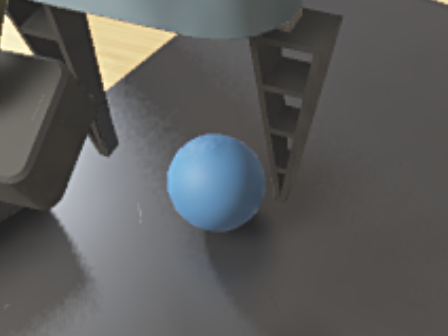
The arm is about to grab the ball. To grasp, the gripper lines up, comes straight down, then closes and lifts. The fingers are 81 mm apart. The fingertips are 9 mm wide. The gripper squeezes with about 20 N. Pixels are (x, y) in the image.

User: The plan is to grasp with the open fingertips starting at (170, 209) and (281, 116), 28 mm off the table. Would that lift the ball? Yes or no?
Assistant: Yes
